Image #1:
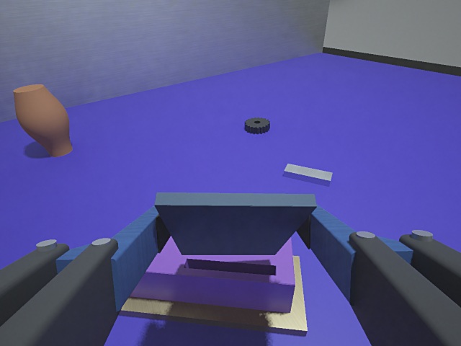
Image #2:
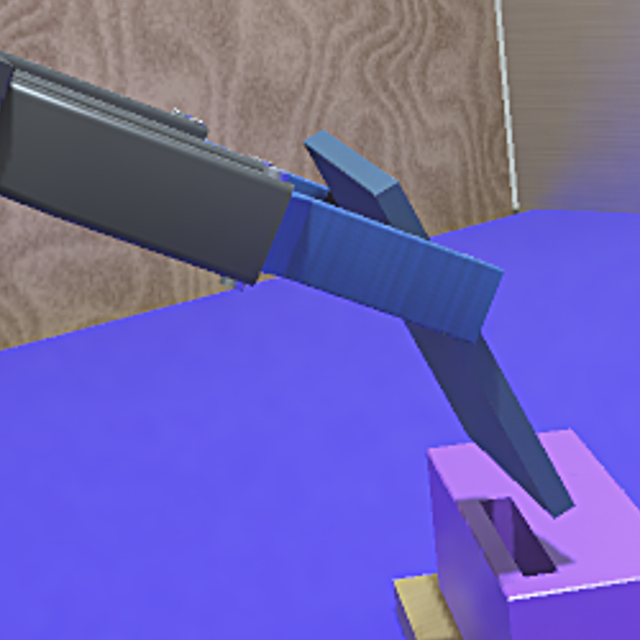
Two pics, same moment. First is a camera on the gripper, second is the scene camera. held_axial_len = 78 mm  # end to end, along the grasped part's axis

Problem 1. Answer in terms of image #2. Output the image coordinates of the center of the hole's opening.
(516, 534)

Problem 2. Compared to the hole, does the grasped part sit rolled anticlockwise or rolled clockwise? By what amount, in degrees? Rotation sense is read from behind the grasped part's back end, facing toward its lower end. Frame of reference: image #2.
8° anticlockwise

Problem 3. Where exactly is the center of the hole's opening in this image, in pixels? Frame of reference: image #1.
(229, 266)

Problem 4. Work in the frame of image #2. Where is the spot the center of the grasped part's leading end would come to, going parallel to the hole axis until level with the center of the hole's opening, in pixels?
(524, 533)

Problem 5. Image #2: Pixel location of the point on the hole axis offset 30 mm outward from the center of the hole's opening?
(504, 397)

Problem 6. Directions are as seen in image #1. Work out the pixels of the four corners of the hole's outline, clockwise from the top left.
(186, 258), (276, 265), (276, 275), (183, 267)

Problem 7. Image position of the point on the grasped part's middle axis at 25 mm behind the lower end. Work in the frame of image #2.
(466, 374)

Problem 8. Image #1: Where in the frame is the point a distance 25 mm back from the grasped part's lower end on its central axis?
(230, 240)

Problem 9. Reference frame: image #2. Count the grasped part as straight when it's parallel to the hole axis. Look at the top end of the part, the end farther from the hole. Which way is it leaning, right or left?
Left

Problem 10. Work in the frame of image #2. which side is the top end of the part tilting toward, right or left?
left

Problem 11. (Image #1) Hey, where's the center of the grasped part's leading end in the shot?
(228, 251)

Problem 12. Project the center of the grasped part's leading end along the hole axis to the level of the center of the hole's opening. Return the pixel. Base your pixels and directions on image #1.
(229, 264)

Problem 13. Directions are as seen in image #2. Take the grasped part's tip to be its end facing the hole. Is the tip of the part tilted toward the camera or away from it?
away

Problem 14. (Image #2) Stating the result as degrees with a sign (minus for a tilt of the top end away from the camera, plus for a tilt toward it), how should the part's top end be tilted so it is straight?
-12°

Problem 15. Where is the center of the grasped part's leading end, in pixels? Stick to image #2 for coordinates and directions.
(519, 469)

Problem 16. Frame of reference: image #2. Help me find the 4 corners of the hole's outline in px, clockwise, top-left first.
(478, 501), (510, 496), (559, 572), (523, 577)
